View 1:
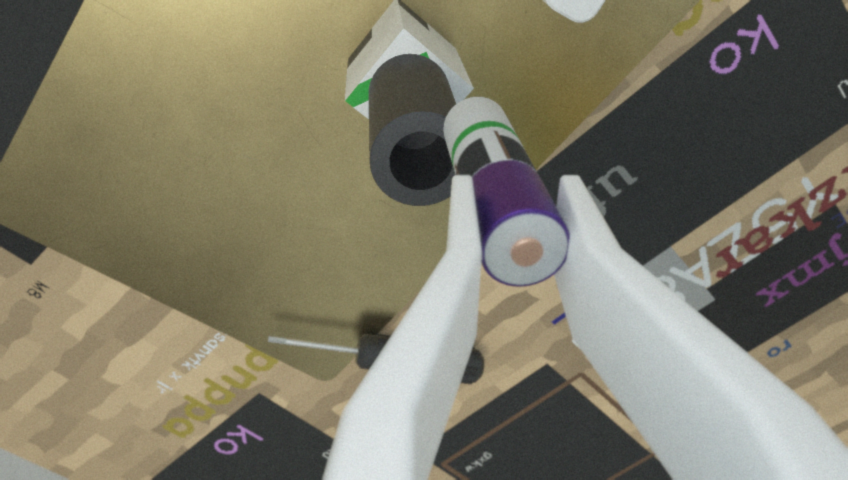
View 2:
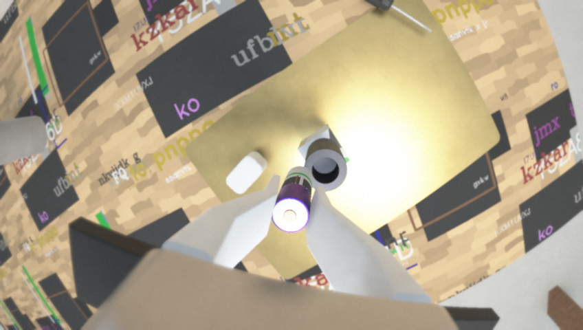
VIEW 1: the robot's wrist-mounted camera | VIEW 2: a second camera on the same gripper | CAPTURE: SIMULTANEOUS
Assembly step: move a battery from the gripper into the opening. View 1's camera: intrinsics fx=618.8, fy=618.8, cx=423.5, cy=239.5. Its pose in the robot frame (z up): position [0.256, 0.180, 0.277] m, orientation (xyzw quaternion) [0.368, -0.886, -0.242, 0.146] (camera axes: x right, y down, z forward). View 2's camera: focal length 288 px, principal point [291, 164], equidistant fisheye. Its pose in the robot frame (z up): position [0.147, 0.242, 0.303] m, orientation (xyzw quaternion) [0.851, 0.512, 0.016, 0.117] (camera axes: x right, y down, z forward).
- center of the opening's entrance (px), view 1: [421, 161]
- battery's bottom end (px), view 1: [475, 127]
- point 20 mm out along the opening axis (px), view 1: [427, 193]
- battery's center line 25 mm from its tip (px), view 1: [490, 164]
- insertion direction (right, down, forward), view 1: [-0.08, -0.54, 0.84]
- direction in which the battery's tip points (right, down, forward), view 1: [-0.08, -0.53, 0.85]
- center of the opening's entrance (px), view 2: [325, 170]
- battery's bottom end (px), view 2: [299, 178]
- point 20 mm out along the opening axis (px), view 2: [326, 178]
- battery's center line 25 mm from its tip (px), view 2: [296, 189]
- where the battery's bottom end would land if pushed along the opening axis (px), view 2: [299, 178]
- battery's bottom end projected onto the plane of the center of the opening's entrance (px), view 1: [475, 127]
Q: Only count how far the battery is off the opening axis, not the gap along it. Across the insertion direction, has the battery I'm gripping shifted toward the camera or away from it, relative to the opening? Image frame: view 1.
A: It has shifted toward the camera.
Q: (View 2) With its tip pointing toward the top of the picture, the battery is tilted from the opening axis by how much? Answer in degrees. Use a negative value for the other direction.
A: 0.5
